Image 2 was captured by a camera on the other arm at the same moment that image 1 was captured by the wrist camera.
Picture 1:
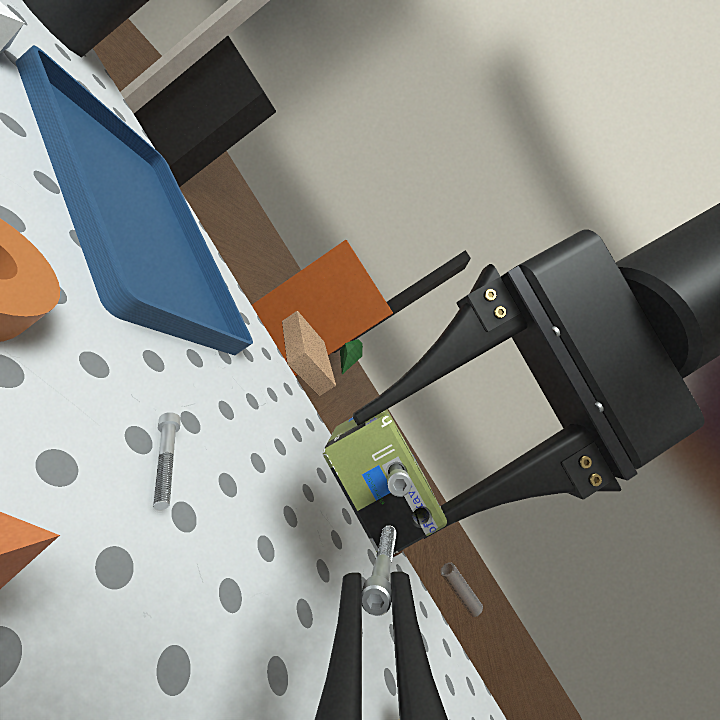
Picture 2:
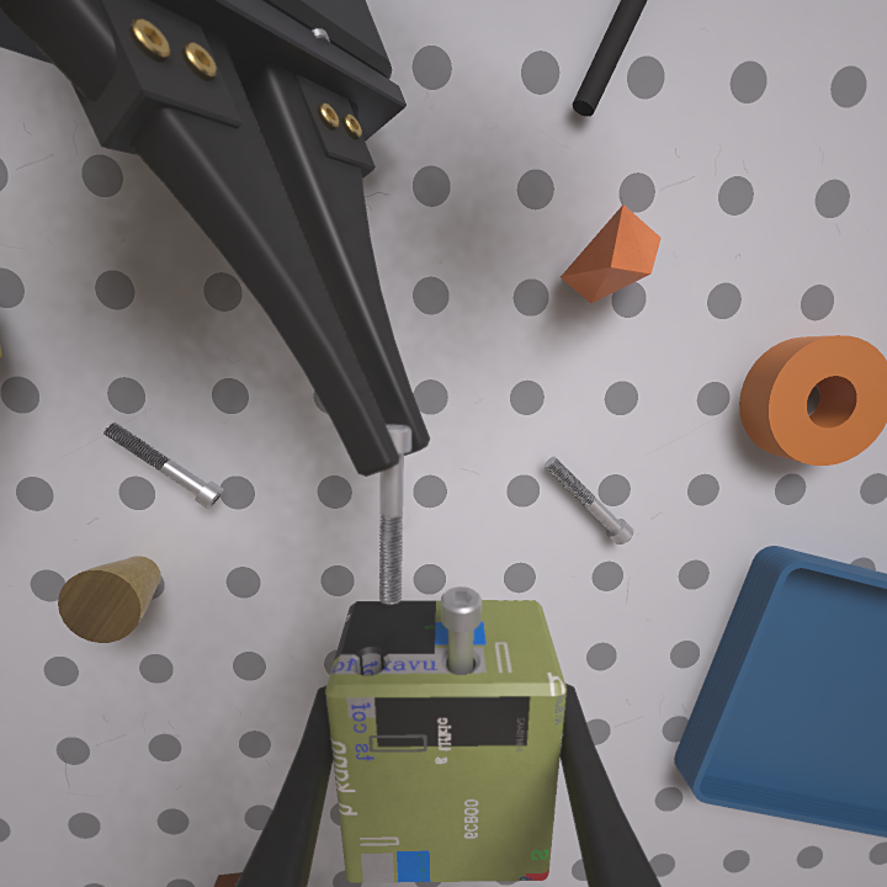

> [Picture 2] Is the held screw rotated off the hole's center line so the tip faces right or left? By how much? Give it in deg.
3.5 degrees left
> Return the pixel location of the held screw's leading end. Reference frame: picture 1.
[389, 532]
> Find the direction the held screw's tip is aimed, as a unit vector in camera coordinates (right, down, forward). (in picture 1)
[0.16, -0.02, 0.99]
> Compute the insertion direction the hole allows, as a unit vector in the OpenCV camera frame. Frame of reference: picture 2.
[0.01, 0.95, 0.32]
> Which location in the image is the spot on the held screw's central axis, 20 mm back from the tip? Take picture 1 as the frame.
[383, 563]
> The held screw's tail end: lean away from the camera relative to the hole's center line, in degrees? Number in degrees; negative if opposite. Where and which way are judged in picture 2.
7.8
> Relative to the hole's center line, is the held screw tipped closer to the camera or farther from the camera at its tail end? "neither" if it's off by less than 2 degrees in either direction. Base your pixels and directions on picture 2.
Farther
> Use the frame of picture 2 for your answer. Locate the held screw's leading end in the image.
[390, 599]
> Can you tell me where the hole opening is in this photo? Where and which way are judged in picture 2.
[370, 660]
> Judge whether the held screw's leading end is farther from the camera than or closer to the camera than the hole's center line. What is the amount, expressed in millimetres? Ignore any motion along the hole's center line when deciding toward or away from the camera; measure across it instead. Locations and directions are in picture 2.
11.0 mm farther
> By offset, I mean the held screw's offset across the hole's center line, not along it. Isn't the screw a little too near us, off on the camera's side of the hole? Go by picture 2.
No
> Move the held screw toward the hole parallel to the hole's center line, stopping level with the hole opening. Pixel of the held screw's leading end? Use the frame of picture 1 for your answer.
[388, 525]
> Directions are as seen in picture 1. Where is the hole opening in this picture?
[421, 516]
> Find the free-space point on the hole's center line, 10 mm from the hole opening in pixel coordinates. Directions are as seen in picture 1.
[425, 528]
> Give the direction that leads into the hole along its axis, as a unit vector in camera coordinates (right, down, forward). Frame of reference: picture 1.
[0.02, 0.02, 1.00]
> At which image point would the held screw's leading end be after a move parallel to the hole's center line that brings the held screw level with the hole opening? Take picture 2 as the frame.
[391, 621]
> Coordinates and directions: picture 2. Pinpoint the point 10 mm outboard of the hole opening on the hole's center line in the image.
[367, 619]
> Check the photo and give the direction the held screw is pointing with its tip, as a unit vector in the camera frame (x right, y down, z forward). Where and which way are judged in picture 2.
[-0.03, 0.98, 0.18]
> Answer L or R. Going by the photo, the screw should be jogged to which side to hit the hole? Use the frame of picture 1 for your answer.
R
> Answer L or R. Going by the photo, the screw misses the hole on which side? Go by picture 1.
L
